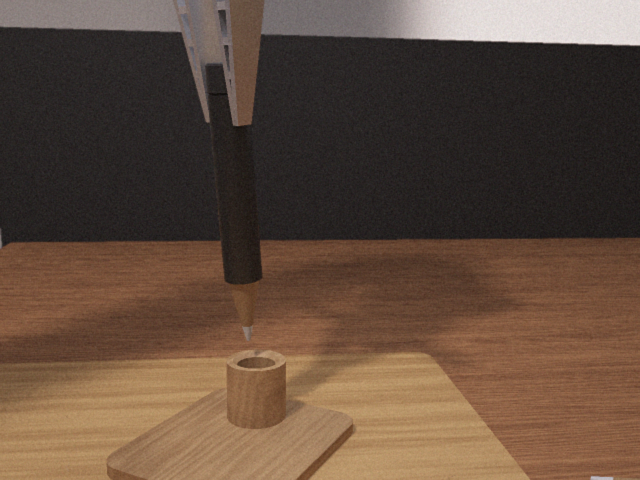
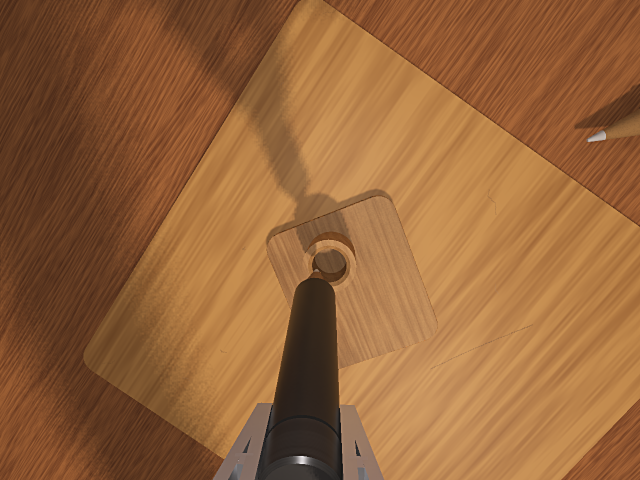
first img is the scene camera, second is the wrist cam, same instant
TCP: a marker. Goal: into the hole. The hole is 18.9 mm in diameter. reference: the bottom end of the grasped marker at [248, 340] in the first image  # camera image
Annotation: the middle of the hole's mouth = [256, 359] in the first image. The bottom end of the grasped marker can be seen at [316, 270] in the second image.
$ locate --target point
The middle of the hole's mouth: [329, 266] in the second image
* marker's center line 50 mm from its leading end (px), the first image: [240, 244]
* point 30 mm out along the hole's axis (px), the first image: [256, 301]
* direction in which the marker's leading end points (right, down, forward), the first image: [0.04, 0.95, 0.29]
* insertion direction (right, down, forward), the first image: [-0.01, 0.98, 0.18]
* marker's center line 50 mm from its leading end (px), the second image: [313, 314]
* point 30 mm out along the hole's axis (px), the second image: [326, 281]
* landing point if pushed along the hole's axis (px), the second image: [317, 266]
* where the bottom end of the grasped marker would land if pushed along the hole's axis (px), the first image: [248, 356]

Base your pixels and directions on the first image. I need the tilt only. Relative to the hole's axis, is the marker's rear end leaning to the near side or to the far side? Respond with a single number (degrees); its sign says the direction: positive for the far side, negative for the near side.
-6.2

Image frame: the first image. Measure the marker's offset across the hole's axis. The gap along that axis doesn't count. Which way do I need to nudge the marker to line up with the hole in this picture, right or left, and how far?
Right, 3.8 mm

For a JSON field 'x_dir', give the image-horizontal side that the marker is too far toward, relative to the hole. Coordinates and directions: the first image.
left

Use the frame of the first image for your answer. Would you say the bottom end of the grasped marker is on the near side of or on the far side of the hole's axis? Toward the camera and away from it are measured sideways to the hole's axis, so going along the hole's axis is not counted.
far side

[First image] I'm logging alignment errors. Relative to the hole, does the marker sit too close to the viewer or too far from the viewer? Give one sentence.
It sits too far from the viewer.

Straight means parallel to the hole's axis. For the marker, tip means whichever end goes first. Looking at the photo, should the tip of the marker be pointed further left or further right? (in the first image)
It should be pointed further left.

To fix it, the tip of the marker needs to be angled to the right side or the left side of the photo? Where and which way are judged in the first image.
It needs to be angled to the left side.
